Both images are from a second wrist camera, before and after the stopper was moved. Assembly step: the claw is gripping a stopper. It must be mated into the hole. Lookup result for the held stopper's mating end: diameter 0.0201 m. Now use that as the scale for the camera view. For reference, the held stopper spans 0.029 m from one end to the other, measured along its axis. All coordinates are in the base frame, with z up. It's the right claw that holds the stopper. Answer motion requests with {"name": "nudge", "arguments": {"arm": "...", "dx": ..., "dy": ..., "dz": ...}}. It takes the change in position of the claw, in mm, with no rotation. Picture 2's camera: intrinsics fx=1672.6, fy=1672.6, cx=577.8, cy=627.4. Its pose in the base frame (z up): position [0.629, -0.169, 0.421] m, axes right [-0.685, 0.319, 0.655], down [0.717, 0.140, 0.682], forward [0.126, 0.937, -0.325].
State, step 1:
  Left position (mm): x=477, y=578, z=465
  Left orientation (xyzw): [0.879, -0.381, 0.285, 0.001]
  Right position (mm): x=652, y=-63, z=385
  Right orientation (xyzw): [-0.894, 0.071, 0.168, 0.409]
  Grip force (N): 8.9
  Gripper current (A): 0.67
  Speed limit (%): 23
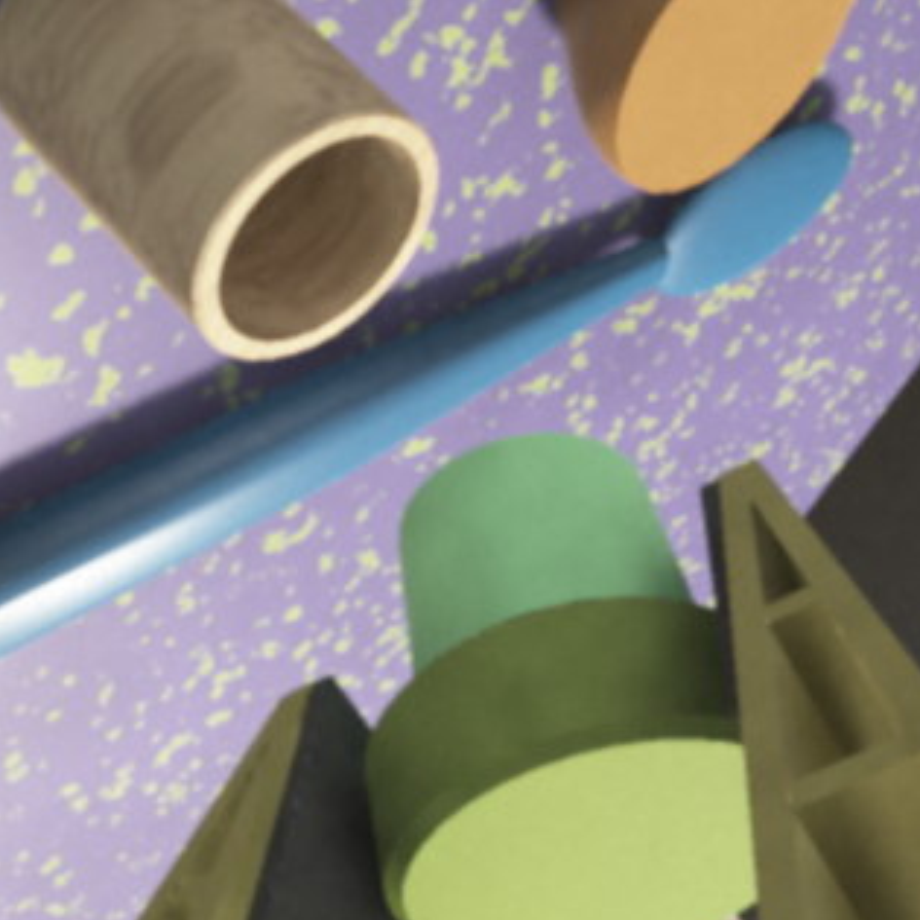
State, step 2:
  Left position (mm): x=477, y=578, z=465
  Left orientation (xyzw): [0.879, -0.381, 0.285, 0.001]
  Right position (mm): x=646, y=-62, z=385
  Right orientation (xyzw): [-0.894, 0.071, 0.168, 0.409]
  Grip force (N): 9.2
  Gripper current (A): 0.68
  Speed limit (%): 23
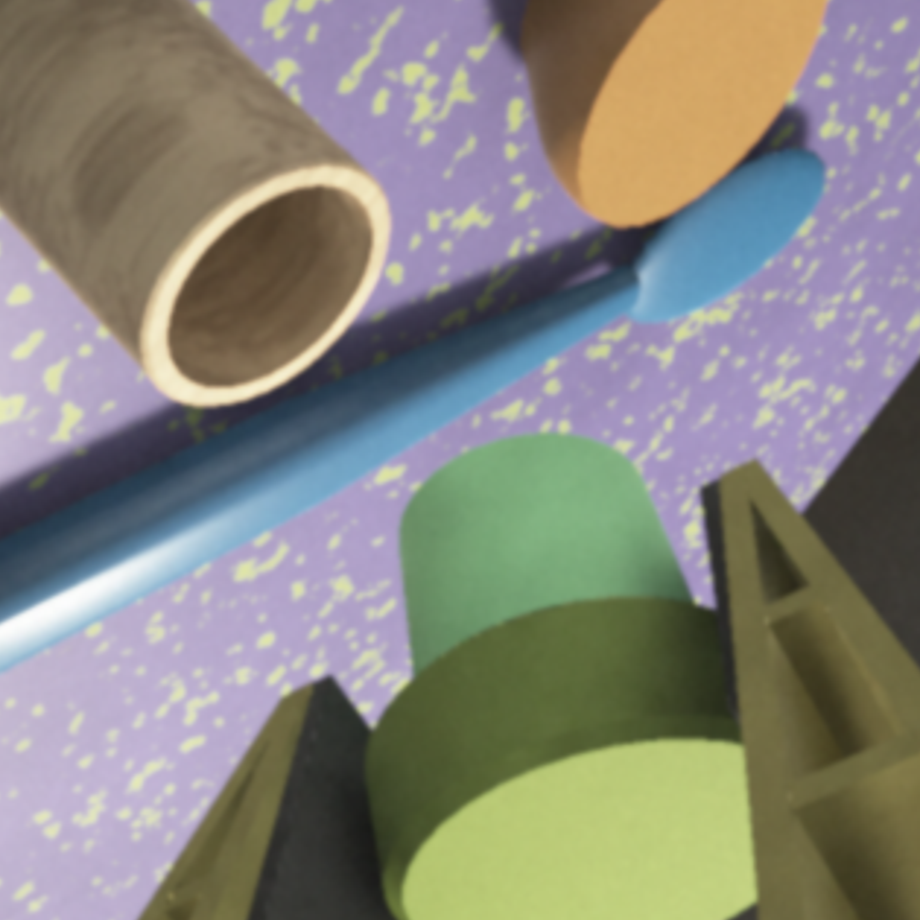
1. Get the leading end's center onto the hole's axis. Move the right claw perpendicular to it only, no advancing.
{"name": "nudge", "arguments": {"arm": "right", "dx": 2, "dy": 6, "dz": 0}}
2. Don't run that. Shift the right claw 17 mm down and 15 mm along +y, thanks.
{"name": "nudge", "arguments": {"arm": "right", "dx": 0, "dy": 15, "dz": -17}}
